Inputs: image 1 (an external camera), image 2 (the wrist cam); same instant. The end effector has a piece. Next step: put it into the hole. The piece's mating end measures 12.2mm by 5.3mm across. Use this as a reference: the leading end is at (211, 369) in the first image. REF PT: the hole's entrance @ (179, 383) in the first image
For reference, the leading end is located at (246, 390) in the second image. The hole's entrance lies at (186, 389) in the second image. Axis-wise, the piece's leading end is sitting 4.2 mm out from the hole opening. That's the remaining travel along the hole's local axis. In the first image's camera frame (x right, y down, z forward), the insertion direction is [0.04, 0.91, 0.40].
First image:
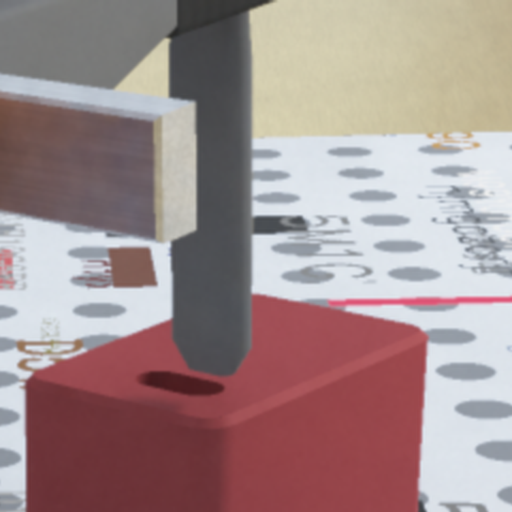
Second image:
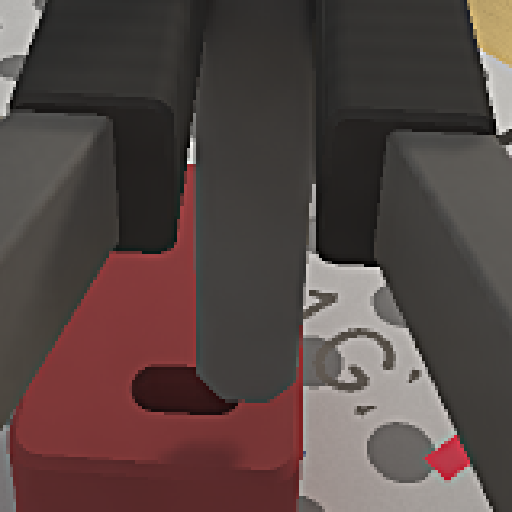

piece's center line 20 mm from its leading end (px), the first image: (211, 230)
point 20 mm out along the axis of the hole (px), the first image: (182, 245)
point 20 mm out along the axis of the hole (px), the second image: (185, 274)
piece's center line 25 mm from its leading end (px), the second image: (251, 245)
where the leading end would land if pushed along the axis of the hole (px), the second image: (245, 413)
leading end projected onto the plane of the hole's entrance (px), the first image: (211, 398)
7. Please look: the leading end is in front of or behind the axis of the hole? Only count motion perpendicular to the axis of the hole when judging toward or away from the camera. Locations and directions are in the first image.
in front
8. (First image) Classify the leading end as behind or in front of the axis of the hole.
in front
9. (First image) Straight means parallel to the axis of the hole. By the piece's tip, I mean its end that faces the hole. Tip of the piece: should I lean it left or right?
Left.
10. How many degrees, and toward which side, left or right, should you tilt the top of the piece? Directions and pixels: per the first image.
2 degrees, right
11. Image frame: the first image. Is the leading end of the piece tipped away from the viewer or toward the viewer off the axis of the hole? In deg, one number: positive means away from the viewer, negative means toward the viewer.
2
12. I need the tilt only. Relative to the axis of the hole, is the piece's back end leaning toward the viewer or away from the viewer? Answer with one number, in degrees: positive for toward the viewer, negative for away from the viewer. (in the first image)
2
